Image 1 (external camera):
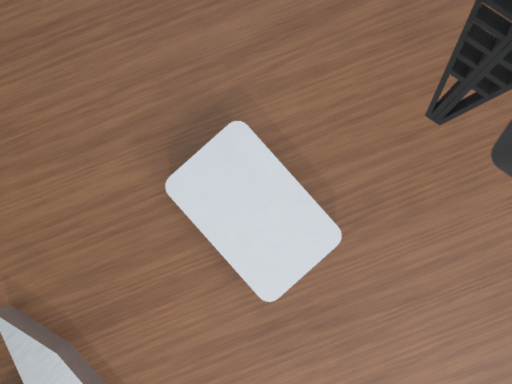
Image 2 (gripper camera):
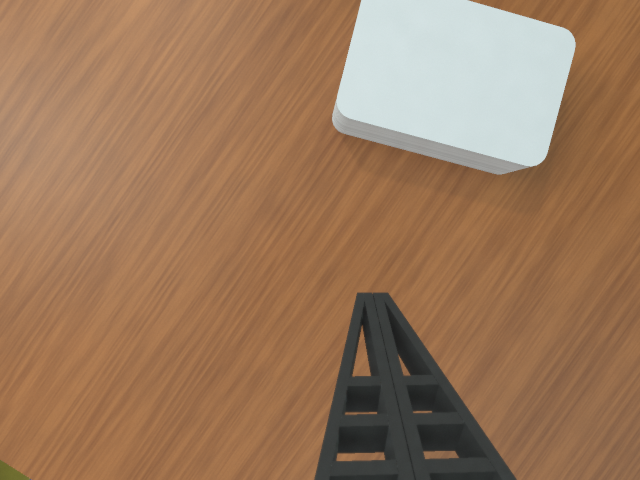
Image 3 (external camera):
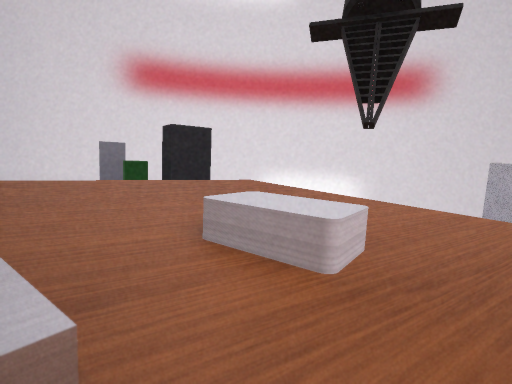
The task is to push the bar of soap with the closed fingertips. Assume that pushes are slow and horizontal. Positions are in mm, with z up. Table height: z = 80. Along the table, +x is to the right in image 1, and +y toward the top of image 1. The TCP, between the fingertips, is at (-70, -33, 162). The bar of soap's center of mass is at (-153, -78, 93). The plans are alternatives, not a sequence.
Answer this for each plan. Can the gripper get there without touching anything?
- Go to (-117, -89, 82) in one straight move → No
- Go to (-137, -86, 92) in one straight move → No
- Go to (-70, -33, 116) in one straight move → Yes
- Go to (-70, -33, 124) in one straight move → Yes
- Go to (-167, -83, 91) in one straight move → No
